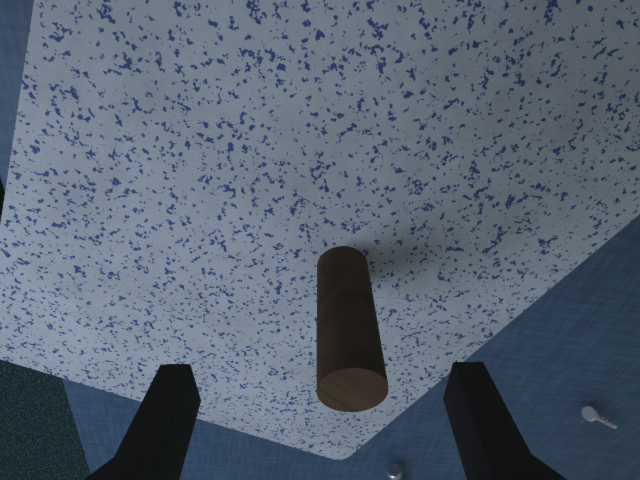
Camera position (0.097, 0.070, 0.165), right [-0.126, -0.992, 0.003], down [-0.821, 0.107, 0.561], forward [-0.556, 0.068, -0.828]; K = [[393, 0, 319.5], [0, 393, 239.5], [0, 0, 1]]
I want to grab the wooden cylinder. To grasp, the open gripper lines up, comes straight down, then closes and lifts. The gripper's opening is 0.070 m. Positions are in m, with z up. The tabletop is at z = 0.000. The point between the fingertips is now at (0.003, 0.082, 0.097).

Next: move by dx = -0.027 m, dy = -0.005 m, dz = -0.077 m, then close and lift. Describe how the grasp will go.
It's held firmly, and lifts cleanly.

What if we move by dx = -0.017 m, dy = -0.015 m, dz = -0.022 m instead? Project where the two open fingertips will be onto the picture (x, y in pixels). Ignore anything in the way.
(268, 356) and (471, 354)

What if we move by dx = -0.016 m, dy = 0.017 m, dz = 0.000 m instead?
(158, 420) and (388, 418)

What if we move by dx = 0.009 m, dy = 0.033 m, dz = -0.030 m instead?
(115, 296) and (324, 294)

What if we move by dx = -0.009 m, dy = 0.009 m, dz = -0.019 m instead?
(193, 353) and (404, 351)
